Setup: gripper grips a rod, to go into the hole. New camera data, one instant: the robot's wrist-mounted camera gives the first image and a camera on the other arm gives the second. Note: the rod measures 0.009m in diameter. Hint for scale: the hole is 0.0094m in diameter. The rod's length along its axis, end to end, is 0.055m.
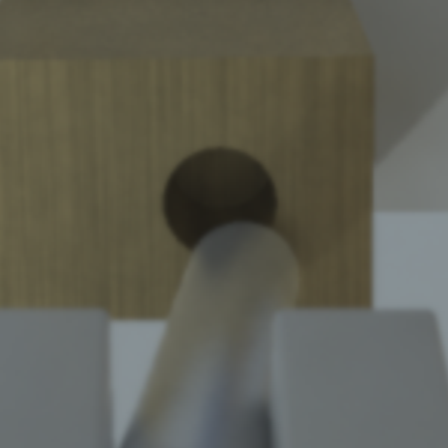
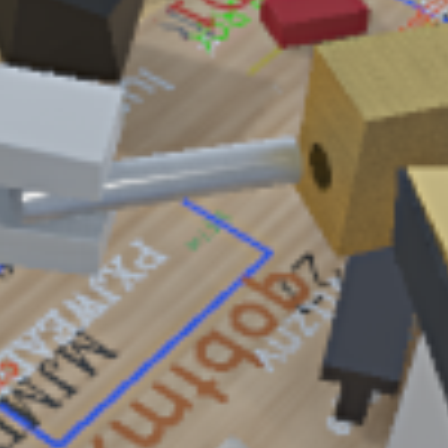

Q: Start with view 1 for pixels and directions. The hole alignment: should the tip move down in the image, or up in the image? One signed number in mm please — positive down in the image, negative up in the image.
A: -5.3
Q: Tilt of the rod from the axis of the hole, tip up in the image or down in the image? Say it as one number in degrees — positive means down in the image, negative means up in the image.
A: +0.3
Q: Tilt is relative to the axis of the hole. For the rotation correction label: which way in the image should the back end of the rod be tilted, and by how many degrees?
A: Right, 4.1°
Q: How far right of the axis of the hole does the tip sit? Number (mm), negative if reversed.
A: +1.9
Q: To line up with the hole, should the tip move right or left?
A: left
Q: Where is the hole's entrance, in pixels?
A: (219, 203)
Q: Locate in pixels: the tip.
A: (243, 276)
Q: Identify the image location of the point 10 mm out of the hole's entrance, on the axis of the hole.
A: (219, 232)
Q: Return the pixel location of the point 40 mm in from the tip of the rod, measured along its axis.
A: (199, 441)
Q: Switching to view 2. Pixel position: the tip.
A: (292, 160)
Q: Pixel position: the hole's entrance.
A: (320, 168)
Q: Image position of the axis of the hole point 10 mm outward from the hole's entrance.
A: (271, 177)
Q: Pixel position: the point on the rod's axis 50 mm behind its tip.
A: (40, 196)
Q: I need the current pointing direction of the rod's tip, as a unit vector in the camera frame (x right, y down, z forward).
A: [0.93, -0.12, 0.33]
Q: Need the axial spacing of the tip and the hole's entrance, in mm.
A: 3.3 mm
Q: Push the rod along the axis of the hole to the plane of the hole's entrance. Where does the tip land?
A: (307, 156)
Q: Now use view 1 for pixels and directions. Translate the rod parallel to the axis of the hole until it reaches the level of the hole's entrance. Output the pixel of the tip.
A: (243, 266)
